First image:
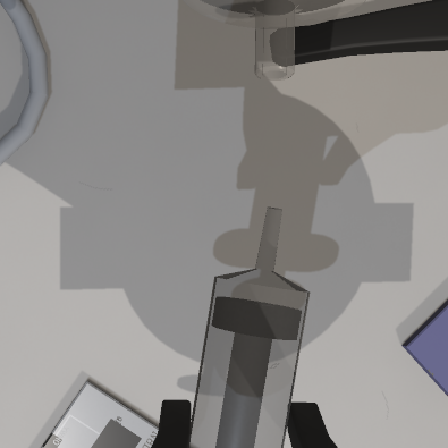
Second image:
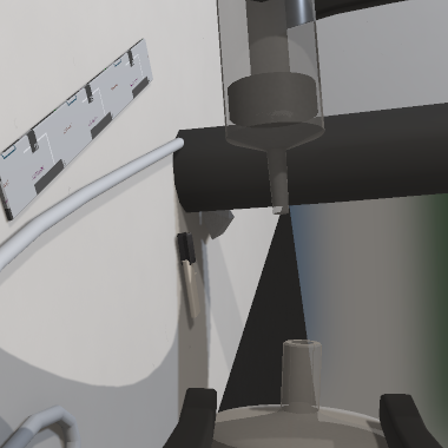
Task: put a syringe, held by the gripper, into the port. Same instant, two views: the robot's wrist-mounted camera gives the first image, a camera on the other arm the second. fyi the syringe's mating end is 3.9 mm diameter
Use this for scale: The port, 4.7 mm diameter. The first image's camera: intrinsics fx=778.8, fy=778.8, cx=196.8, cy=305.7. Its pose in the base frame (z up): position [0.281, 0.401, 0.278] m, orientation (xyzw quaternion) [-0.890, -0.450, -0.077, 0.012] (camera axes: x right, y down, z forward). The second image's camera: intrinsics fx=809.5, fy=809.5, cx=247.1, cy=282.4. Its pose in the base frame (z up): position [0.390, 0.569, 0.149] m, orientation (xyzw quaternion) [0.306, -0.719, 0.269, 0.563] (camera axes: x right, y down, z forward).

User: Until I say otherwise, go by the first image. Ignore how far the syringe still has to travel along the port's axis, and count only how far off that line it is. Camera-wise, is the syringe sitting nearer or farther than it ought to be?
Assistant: farther
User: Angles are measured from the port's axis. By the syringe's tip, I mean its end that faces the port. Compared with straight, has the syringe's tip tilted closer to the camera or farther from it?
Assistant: Closer to the camera.
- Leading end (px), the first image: [274, 208]
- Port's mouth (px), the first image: [274, 74]
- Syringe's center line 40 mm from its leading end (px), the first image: [243, 398]
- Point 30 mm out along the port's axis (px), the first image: [272, 223]
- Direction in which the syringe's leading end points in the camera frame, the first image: [0.16, -0.98, -0.07]
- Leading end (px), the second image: [281, 213]
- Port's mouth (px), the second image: [302, 342]
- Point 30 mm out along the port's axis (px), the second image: [308, 194]
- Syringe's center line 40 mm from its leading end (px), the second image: [266, 19]
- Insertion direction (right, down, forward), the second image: [-0.03, 1.00, 0.08]
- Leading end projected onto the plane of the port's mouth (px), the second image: [276, 341]
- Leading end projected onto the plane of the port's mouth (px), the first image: [276, 83]
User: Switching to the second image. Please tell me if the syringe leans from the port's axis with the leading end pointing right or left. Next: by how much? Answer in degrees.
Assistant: Right, 7°
